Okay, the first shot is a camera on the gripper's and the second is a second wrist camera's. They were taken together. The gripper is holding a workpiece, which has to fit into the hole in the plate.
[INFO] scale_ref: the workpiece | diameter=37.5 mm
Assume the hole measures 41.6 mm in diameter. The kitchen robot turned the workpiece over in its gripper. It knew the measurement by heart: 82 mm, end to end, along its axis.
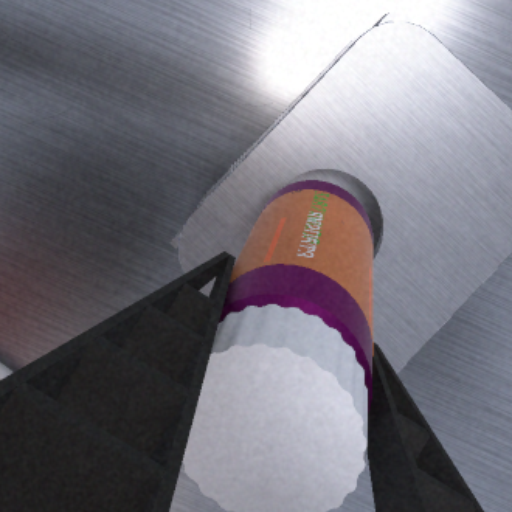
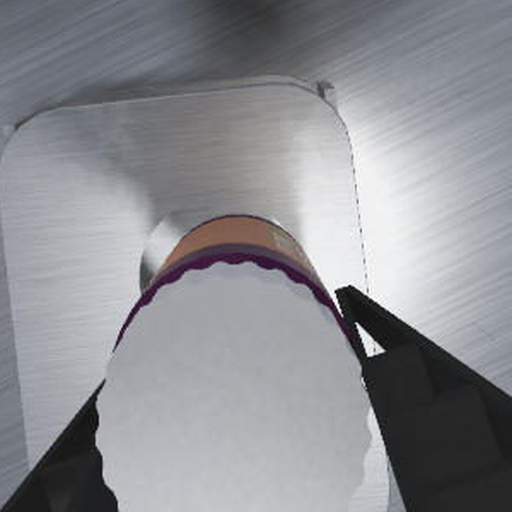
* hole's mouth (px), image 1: (325, 227)
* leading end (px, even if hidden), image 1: (315, 233)
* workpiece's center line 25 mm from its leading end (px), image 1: (305, 272)
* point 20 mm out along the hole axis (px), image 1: (328, 246)
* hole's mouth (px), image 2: (219, 277)
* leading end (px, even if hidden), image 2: (238, 295)
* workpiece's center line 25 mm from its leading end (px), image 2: (237, 319)
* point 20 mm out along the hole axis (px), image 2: (217, 309)
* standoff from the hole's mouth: 15 mm
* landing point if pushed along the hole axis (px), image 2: (238, 271)
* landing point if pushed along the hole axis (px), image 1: (313, 219)
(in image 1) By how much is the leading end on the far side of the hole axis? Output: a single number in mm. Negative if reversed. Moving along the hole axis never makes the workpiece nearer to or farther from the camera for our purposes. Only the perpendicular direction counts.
-3
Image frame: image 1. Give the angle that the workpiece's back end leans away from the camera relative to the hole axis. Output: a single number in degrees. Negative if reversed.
6
